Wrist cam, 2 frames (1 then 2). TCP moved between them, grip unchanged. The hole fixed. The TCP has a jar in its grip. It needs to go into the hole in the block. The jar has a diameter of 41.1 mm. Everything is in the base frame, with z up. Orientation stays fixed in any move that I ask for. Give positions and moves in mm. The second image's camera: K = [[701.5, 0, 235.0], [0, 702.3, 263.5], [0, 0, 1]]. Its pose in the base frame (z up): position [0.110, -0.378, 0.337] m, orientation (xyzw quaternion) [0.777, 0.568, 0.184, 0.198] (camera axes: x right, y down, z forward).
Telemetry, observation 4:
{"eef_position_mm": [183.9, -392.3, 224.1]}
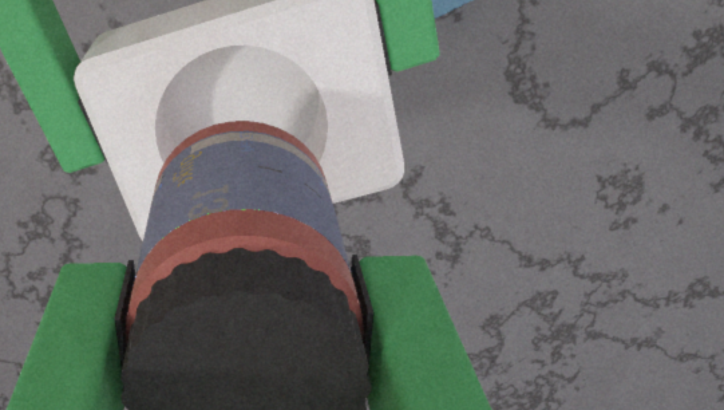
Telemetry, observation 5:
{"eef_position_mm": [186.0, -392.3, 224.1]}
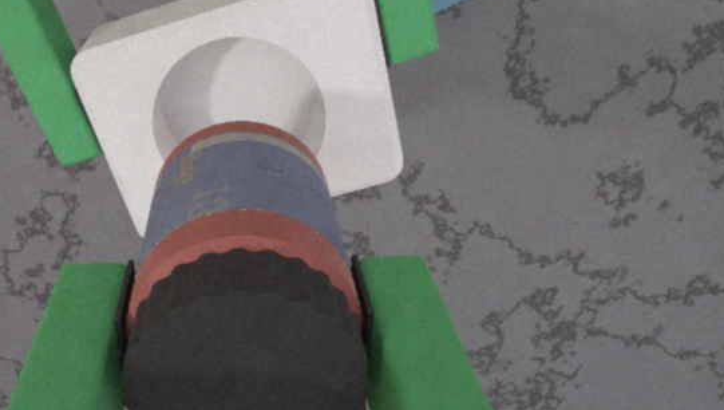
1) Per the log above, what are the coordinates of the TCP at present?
[186.0, -392.3, 224.1]
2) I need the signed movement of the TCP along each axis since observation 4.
[2.1, 0.0, 0.0]
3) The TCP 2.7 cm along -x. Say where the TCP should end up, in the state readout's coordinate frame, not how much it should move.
[159.0, -392.3, 224.1]
